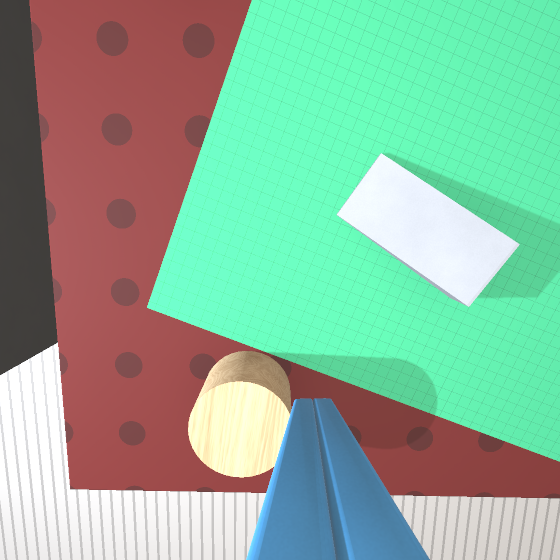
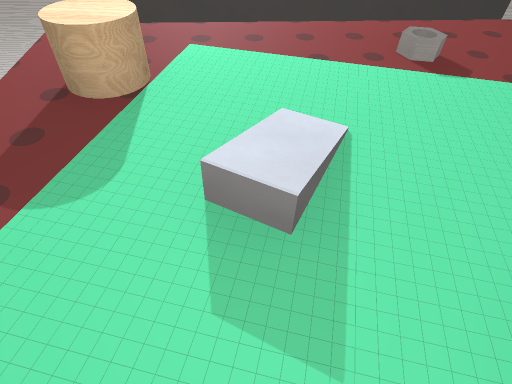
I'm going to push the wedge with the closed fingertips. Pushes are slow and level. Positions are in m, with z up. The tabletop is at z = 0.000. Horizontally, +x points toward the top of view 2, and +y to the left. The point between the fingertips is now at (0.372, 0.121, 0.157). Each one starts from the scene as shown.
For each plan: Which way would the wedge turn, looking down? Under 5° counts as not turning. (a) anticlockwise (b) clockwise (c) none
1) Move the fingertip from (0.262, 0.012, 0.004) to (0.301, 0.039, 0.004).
a
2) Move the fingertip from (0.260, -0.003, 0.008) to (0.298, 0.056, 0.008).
a
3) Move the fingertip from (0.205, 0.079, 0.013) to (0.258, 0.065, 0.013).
c
